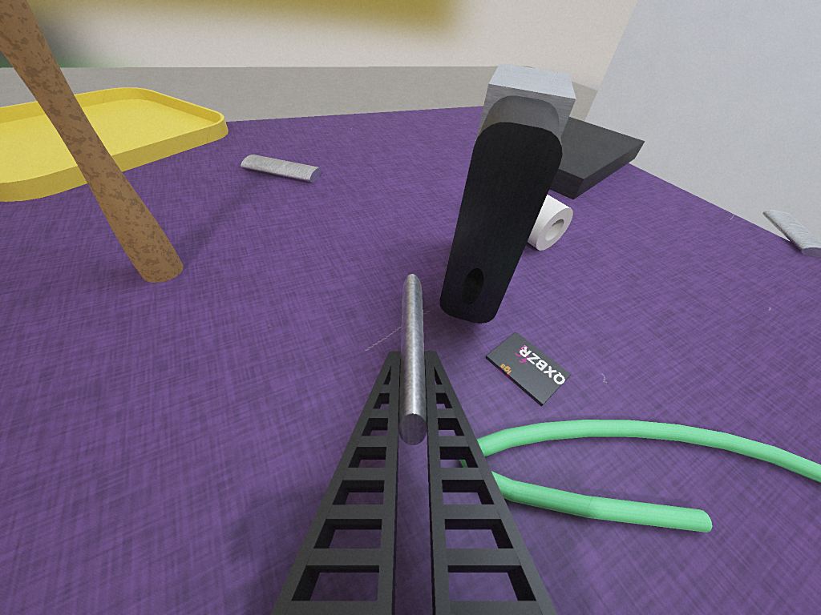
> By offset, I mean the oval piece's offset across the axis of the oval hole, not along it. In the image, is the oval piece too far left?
Yes

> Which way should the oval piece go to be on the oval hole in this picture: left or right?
right

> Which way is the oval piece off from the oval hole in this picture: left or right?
left

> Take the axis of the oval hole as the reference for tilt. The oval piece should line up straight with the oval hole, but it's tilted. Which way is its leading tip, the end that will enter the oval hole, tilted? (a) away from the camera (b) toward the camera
a

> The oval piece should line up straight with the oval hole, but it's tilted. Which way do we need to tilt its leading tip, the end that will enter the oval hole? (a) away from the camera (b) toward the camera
b

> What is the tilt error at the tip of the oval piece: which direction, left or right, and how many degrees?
Left, 16°

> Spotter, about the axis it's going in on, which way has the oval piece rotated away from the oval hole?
Counterclockwise

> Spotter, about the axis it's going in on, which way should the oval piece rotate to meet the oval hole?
Clockwise

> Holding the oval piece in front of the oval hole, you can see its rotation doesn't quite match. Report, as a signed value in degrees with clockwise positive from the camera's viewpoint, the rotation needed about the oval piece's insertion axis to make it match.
+6 degrees
